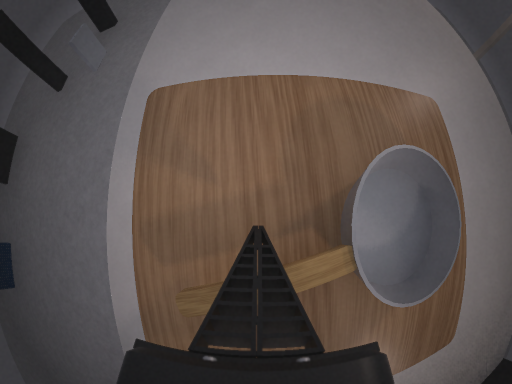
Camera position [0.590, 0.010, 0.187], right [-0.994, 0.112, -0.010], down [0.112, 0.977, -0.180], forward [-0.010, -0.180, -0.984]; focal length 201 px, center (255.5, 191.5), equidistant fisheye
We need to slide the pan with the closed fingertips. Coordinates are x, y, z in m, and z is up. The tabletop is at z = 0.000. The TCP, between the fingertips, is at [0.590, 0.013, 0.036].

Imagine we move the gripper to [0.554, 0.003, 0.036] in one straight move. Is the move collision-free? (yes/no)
yes

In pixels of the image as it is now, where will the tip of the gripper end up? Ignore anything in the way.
[302, 212]

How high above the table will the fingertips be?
0.036 m

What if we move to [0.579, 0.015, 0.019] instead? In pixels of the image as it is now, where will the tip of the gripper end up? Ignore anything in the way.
[271, 232]
